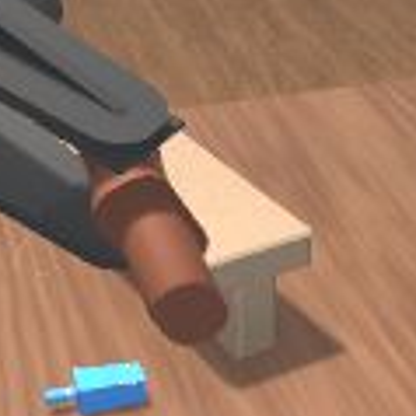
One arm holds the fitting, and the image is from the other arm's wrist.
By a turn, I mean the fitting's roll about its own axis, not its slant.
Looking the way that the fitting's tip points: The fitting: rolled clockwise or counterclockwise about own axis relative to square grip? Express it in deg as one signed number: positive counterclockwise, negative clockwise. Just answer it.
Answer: -29
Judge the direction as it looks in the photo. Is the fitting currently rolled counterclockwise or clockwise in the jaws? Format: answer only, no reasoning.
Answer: counterclockwise
